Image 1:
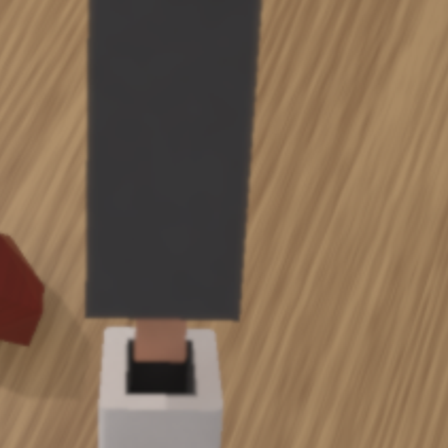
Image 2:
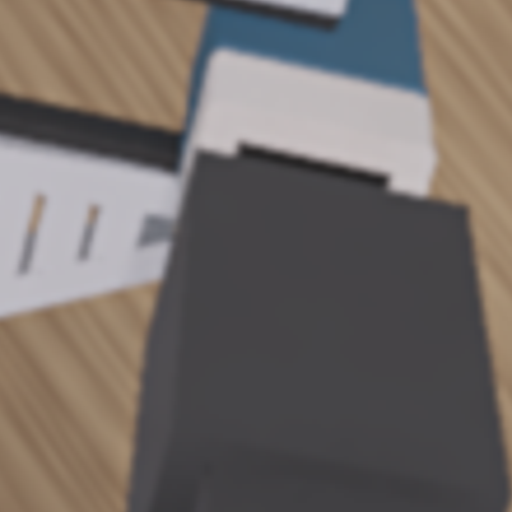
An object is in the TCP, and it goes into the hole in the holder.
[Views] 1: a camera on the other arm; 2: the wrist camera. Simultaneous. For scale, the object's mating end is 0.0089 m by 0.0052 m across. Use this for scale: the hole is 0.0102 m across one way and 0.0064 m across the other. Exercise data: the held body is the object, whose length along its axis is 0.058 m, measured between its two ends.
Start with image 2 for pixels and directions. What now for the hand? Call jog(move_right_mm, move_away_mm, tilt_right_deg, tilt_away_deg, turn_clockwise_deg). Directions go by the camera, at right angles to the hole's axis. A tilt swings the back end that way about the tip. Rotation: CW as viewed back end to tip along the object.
jog(-0.1, 0.2, 0, 0, 0)
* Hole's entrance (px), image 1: [160, 366]
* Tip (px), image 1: [159, 340]
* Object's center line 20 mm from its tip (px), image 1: [166, 164]
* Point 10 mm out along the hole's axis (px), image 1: [163, 283]
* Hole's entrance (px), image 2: [302, 203]
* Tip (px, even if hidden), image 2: [304, 221]
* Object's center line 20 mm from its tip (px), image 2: [306, 372]
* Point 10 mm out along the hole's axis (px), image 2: [303, 271]
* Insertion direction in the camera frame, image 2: [-0.07, -0.35, 0.93]
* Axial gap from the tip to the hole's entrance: 3 mm
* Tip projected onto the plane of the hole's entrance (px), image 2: [304, 200]
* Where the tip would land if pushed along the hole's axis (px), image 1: [158, 365]
